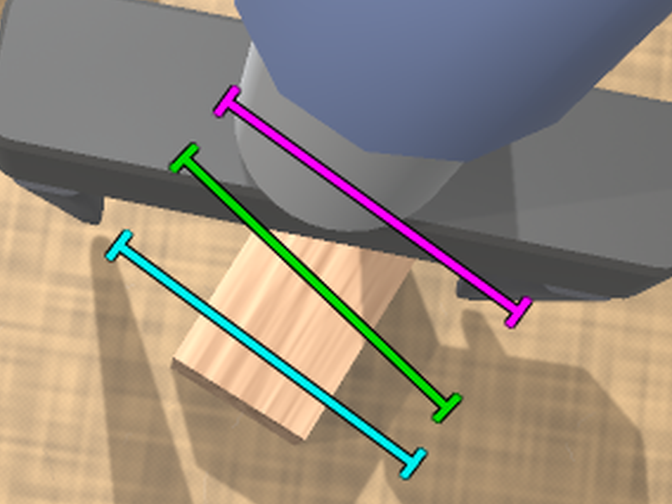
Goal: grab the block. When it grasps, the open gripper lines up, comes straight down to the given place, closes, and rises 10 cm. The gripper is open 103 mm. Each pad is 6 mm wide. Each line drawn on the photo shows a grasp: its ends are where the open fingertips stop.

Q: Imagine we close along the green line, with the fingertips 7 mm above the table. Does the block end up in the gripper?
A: Yes
